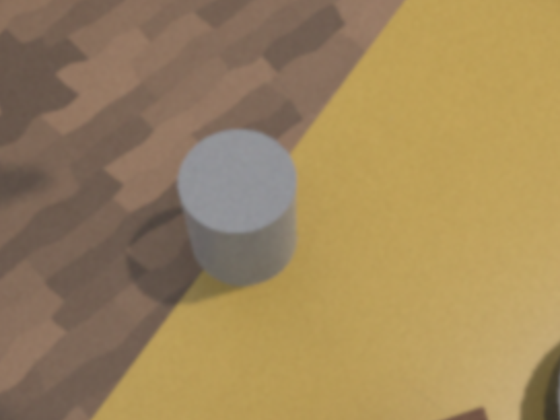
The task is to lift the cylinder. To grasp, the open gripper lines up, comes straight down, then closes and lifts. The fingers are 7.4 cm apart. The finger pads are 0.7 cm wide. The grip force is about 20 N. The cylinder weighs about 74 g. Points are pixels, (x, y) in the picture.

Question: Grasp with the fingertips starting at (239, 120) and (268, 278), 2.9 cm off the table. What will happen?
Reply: It's held firmly, and lifts cleanly.
